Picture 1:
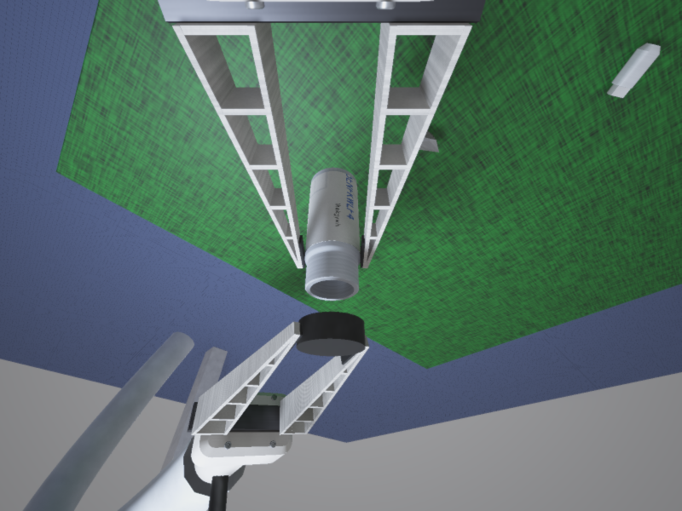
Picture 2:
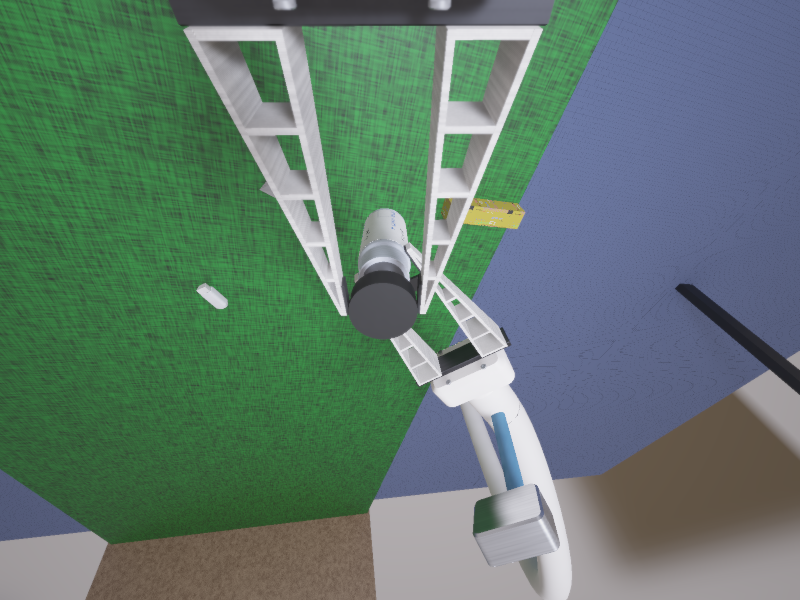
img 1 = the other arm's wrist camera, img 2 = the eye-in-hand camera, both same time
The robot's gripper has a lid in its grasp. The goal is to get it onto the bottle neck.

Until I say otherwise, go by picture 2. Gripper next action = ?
It's lined up and straight, so slide it straight on.
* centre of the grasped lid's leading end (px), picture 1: [331, 323]
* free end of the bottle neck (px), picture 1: [332, 290]
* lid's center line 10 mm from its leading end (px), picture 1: [331, 341]
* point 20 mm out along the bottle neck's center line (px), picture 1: [331, 322]
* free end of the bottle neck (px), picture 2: [383, 280]
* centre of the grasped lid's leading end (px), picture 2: [383, 298]
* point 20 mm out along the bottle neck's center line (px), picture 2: [383, 298]
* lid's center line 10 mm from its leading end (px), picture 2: [383, 308]
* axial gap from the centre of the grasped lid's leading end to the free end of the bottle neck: 20.6 mm
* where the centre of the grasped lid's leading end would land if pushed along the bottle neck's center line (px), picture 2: [383, 280]
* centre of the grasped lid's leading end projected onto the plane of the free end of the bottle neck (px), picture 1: [332, 290]
